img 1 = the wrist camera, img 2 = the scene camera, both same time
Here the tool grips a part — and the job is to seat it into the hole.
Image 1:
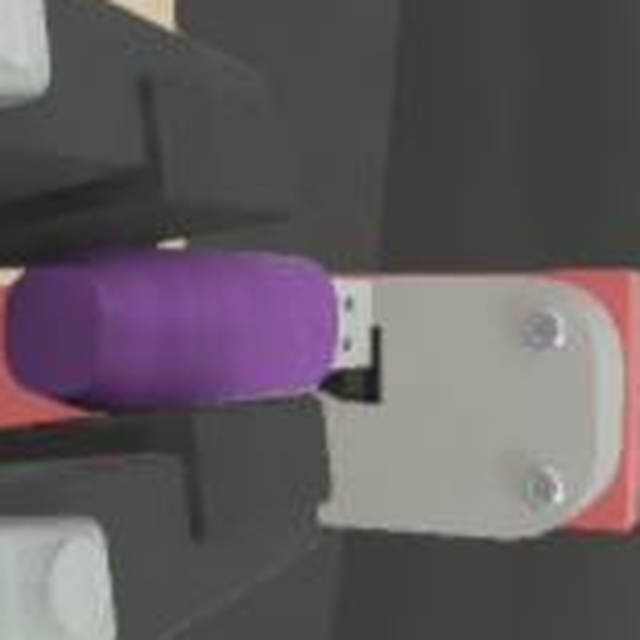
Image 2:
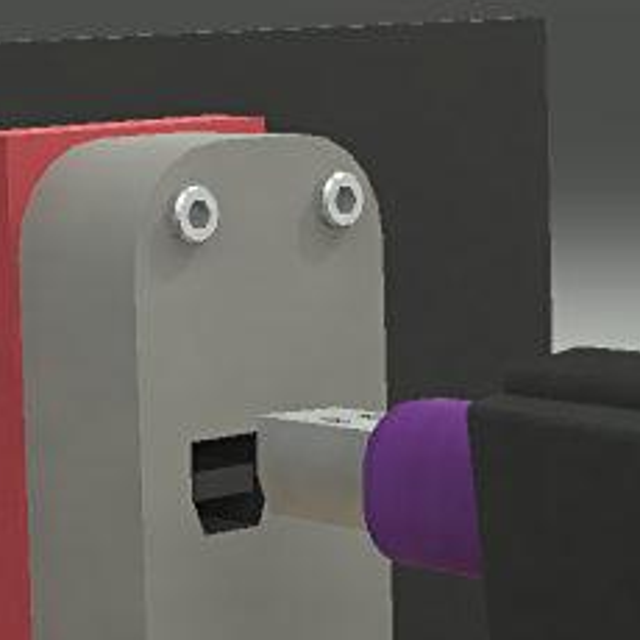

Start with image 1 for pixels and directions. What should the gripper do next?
Roll the part 2° counterclockwise, as seen from its tail end. Shift the part 4 mm down in the image and 4 mm away from the camera. Then guide it straight in.
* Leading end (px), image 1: (336,321)
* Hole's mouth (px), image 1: (350,364)
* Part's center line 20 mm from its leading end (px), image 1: (239,324)
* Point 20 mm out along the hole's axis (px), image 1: (265,373)
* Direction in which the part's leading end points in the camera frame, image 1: [0.58, -0.08, 0.81]
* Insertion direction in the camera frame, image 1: [0.58, -0.08, 0.81]
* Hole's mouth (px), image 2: (230,483)
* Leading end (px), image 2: (295,460)
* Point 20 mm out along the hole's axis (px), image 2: (424,516)
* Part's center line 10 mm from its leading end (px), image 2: (397,476)
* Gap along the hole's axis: 12 mm
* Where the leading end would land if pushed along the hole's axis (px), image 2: (184,442)
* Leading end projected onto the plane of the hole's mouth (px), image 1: (382,320)
